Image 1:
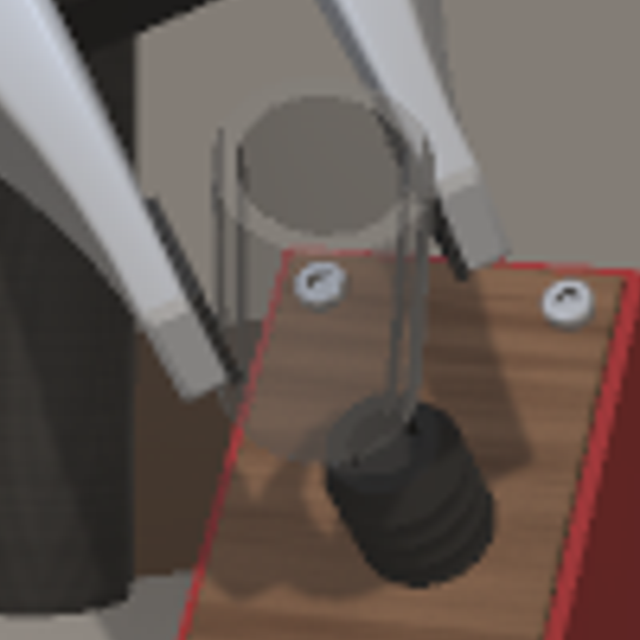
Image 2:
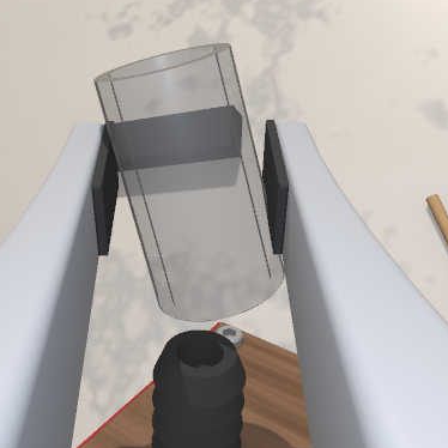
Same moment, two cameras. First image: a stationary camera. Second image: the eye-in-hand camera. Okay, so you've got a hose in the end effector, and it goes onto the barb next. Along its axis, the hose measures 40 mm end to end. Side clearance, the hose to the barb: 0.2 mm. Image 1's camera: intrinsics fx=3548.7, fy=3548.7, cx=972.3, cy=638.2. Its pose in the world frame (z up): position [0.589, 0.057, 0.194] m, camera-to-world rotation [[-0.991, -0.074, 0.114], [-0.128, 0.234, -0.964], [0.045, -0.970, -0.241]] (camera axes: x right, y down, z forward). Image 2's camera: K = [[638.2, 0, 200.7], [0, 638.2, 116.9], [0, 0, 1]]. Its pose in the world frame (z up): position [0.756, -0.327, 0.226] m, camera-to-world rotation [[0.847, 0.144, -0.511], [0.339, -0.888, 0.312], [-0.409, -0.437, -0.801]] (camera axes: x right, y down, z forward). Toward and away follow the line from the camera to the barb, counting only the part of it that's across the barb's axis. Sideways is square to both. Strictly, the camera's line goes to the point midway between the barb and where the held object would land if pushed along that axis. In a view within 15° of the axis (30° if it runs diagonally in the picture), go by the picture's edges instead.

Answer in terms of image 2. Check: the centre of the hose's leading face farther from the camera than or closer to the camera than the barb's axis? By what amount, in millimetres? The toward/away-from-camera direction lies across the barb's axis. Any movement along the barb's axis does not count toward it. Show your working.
Image 2: leading end at (221, 285), barb at (200, 352)
Image 1: leading end at (319, 379), barb at (383, 442)
Let g be the gap along the axis, d the offset away from image 2's camera, and s the offset to the right in image 2
s ≈ 3.1 mm
In image 2 it looks 10.9 mm out along the axis: 0.8 g + 0.6 d - 0.01 s = 10.9
In image 1 it looks 9.3 mm out along the axis: 0.55 g - 0.83 d + 0.08 s = 9.3
Solving: g = 14.6 mm, d = -1.2 mm
=> Closer, 1.2 mm
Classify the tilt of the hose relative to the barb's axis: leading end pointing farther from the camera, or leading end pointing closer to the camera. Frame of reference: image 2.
Closer
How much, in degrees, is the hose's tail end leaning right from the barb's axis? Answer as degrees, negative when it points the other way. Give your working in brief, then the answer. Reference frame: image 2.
Leading end at (221, 285)
30 mm back along its center line: (177, 118)
If it were straight, that would be at (230, 117)
The difference has a component of 53.1 px left
At about 6.3 px/mm, that's 53.1 / 6.3 = 8.4 mm
Its tail end leans asin(8.4 / 30) = 16° that way, so its leading end points right
=> -16
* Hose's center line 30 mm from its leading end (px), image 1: (322, 220)
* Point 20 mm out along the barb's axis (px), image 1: (335, 352)
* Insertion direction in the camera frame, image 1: [0.11, 0.44, 0.89]
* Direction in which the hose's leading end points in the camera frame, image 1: [-0.17, 0.49, 0.86]
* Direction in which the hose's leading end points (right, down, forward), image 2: [0.24, 0.95, 0.22]
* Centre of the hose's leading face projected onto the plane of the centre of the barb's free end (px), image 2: (217, 357)
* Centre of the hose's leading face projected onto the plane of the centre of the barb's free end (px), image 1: (354, 444)
